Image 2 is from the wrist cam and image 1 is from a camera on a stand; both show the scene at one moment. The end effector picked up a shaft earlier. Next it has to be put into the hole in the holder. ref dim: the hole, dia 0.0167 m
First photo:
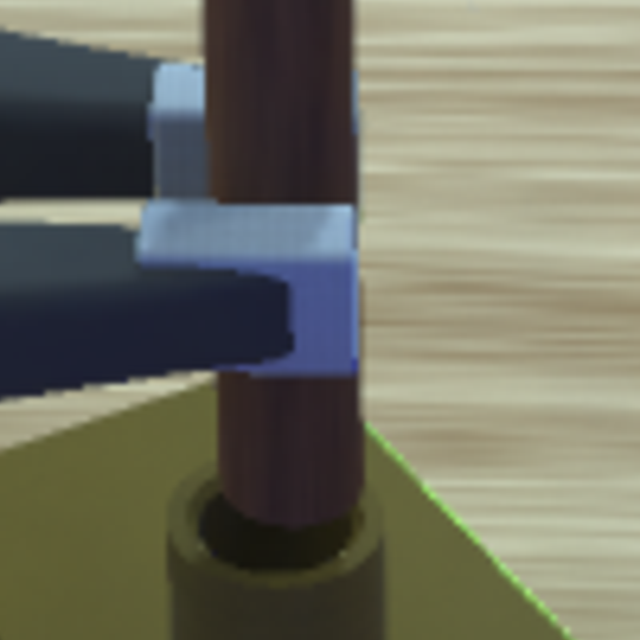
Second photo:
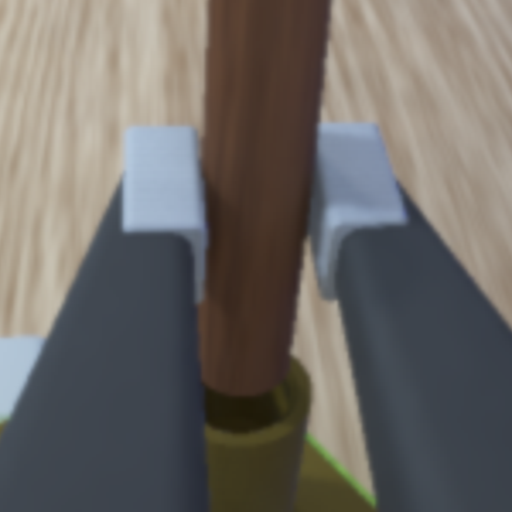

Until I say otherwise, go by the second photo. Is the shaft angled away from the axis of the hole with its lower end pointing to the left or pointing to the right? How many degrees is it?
0 degrees

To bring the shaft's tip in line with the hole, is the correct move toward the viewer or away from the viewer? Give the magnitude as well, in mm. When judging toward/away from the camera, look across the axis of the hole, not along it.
2.0 mm toward

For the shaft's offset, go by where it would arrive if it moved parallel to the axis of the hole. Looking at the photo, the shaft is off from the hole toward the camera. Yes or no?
No

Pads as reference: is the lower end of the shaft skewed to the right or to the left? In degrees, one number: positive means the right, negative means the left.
0
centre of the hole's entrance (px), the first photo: (274, 516)
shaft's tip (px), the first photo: (291, 481)
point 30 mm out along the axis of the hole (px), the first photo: (267, 287)
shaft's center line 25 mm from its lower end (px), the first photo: (286, 288)
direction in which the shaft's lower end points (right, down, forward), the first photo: [0.08, 0.91, 0.41]
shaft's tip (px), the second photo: (241, 359)
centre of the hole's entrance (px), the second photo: (239, 388)
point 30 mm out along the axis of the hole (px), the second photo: (251, 255)
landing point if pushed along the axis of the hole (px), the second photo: (239, 379)
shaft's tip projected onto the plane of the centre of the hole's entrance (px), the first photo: (293, 518)

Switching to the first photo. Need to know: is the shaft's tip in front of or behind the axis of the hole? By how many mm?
0.3 mm in front

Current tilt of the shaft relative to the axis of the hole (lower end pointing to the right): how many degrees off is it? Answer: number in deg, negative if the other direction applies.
0

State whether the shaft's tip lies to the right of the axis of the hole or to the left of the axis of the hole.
right
